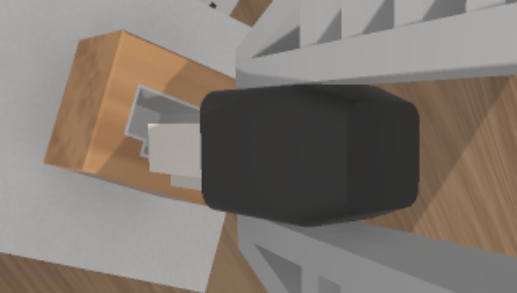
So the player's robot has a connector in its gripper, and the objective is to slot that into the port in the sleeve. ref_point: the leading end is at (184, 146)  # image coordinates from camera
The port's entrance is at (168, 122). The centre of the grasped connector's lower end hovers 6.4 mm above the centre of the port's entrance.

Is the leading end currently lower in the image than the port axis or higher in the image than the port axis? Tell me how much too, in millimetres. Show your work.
Leading end at (184, 146), port at (168, 122)
Gap along the axis ≈ 6.4 mm
Pushed straight in, it lands at (163, 144)
Its miss has a component of 22.4 px toward the bottom of the picture
Scale that way ≈ 6.66 px/mm
Offset = 22.4 / 6.66 = 3.4 mm
Final answer: 3.4 mm lower

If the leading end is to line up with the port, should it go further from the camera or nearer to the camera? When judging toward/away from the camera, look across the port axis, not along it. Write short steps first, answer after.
Leading end at (184, 146), port at (168, 122)
Gap along the axis ≈ 6.4 mm
Pushed straight in, it lands at (163, 144)
Its miss has a component of 4.4 px nearer to the camera
Scale that way ≈ 5.91 px/mm
Offset = 4.4 / 5.91 = 0.7 mm
Final answer: Further

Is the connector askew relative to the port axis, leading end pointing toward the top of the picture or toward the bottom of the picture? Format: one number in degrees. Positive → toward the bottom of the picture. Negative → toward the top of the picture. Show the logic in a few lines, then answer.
Leading end at (184, 146)
30 mm back along its center line: (326, 153)
If it were straight, that would be at (323, 155)
The difference has a component of 2.5 px toward the top of the picture
At about 9.34 px/mm, that's 2.5 / 9.34 = 0.3 mm
Its rear end leans asin(0.3 / 30) = 1° that way, so its leading end points toward the bottom of the picture
Final answer: +1

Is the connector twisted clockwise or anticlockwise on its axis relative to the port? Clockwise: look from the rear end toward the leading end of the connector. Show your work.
Across its leading end, its midline runs from (183, 115) to (185, 176)
Matched to the port, that would run from (192, 116) to (176, 175)
So it's rolled about 19° anticlockwise
Final answer: Anticlockwise
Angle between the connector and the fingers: 12 degrees
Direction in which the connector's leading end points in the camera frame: [-0.59, -0.07, 0.80]
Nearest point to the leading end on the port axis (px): (189, 122)
